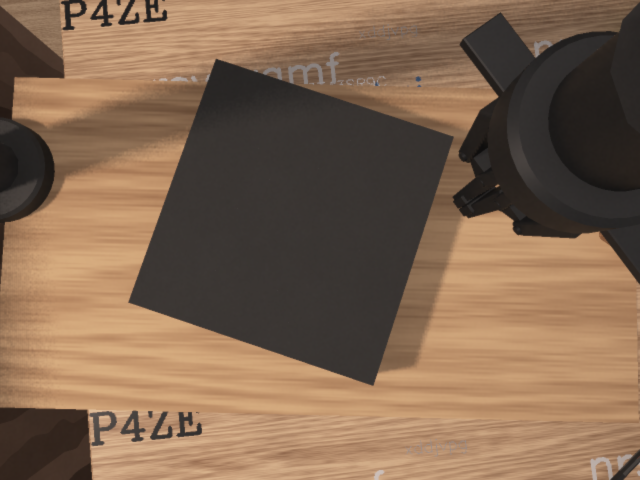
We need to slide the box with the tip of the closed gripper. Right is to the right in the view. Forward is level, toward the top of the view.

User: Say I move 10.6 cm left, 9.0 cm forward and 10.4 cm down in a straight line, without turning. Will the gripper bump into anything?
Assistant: No.
